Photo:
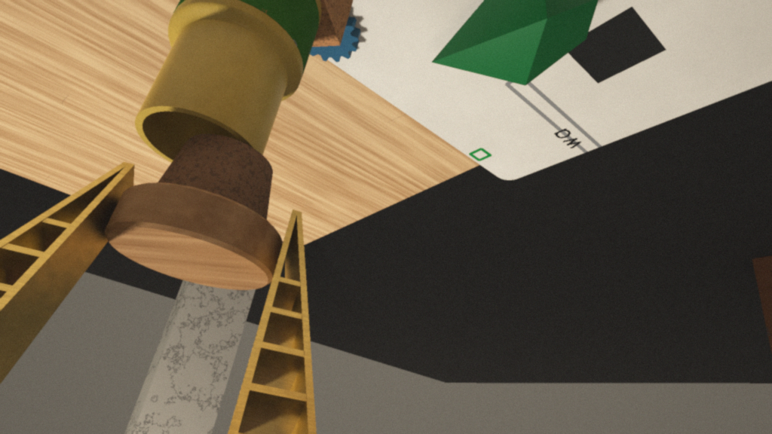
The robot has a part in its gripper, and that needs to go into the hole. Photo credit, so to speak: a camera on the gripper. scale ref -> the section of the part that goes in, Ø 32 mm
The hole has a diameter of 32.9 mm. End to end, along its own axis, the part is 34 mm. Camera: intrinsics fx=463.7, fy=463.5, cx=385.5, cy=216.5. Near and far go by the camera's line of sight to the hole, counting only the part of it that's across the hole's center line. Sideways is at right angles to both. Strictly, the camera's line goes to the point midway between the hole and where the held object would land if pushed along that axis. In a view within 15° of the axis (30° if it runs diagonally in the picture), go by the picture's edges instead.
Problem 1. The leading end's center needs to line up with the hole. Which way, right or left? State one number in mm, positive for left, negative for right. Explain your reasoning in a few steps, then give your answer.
Leading end at (229,161), hole at (199,147)
Gap along the axis ≈ 1.6 mm
Pushed straight in, it lands at (231,156)
Its miss has a component of 33.7 px right
Scale that way ≈ 3.49 px/mm
Offset = 33.7 / 3.49 = 9.7 mm
Answer: 9.7
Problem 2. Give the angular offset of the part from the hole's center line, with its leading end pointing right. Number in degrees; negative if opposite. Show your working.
Leading end at (229,161)
30 mm back along its center line: (196,249)
If it were straight, that would be at (196,249)
The difference has a component of 0.1 px left
At about 3.8 px/mm, that's 0.1 / 3.8 = 0.0 mm
Its rear end leans asin(0.0 / 30) = 0° that way
Answer: 0
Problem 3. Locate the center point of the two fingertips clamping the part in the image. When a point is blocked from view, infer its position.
(212,209)
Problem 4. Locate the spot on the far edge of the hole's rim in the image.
(191,169)
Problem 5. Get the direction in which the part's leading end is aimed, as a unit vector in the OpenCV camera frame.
[0.16, -0.88, 0.45]
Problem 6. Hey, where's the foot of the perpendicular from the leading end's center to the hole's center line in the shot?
(197,151)
